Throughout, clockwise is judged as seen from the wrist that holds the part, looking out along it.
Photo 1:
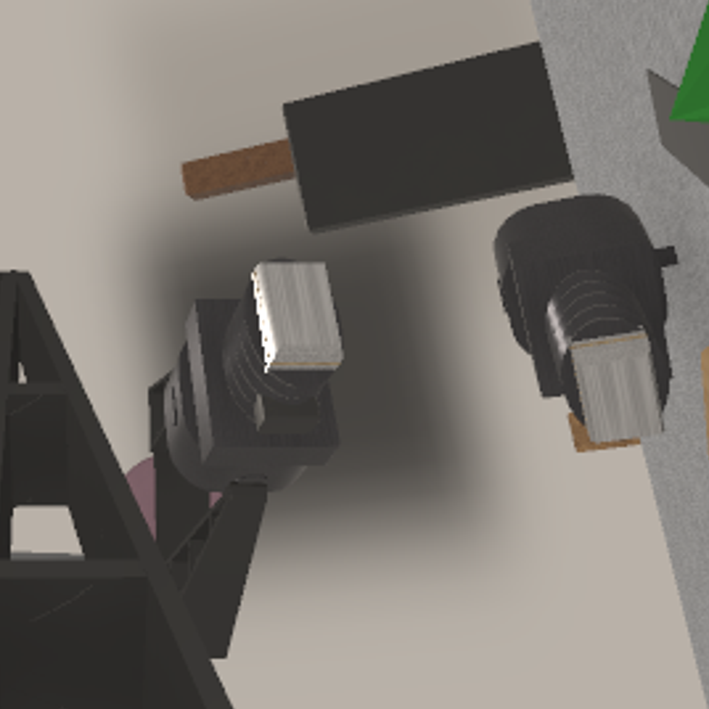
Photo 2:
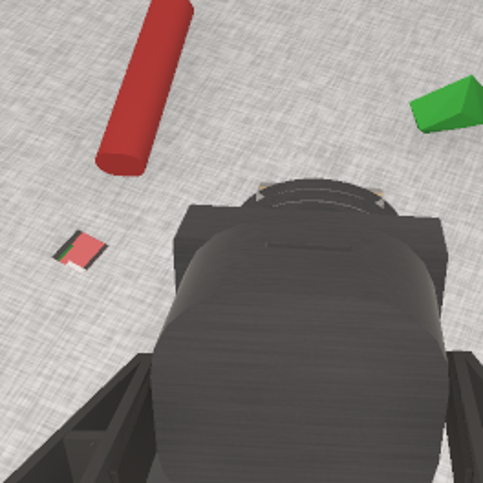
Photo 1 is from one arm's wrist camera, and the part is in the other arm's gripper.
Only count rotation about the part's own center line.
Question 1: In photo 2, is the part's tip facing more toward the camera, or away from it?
Away
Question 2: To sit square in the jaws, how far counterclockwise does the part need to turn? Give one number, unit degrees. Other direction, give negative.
+3.9
